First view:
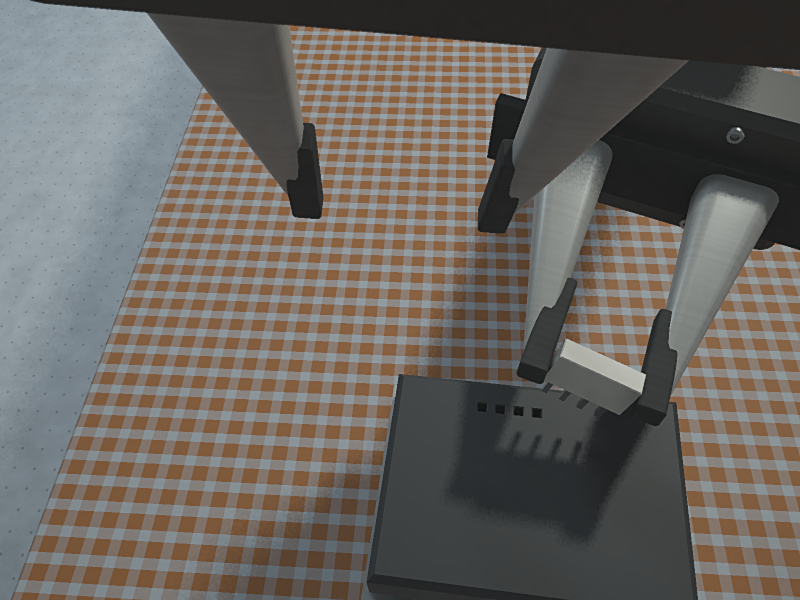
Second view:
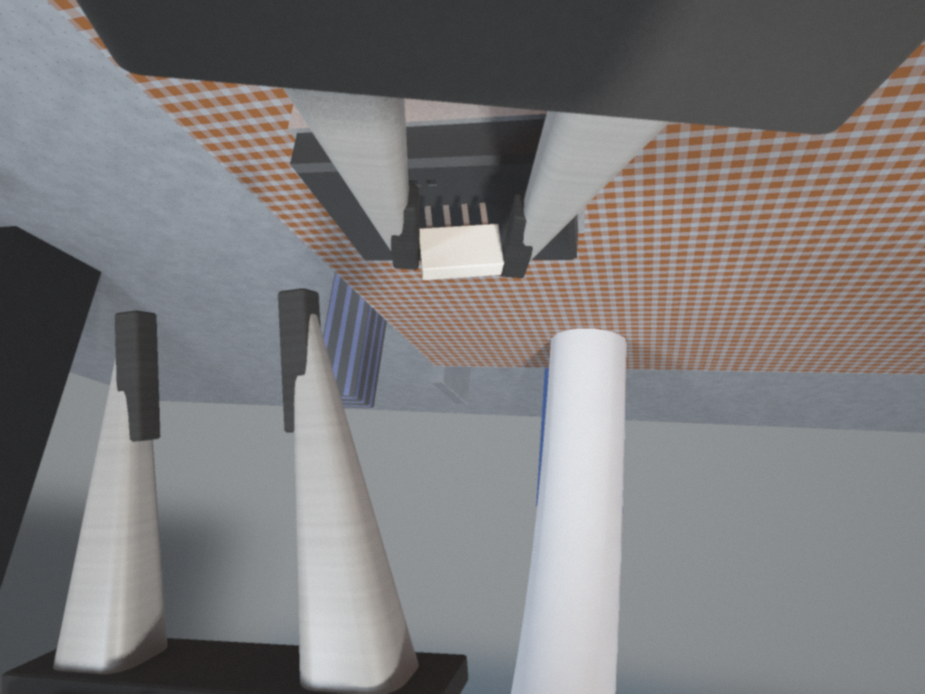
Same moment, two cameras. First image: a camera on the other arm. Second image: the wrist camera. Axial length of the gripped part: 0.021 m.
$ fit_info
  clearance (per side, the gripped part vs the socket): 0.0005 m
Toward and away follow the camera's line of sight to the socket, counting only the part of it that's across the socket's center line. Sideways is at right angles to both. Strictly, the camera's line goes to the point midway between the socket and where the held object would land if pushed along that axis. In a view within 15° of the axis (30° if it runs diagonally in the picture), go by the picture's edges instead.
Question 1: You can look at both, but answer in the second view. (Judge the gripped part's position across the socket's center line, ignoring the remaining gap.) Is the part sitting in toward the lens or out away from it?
in
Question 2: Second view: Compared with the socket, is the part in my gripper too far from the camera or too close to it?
It's too close to the camera.
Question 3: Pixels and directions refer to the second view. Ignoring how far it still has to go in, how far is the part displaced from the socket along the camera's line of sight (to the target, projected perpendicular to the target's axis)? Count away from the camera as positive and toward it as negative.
-5.4 mm
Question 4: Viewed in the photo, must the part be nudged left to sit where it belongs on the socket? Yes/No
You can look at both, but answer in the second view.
Yes
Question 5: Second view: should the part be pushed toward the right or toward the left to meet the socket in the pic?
toward the left
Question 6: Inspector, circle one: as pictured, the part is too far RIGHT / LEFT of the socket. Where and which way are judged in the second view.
Right
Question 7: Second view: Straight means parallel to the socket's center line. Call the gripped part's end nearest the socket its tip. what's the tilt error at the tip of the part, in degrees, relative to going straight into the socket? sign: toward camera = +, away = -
-4°
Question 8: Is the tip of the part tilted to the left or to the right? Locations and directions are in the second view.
The tip is tilted to the left.
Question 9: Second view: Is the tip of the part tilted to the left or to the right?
The tip is tilted to the left.
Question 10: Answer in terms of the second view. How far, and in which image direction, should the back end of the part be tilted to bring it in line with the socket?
11° to the left
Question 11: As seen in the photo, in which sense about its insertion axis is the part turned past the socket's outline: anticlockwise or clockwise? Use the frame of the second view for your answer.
clockwise
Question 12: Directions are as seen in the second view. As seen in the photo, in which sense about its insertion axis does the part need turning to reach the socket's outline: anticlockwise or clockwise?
anticlockwise
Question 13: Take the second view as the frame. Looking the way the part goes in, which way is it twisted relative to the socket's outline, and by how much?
Clockwise, 15°
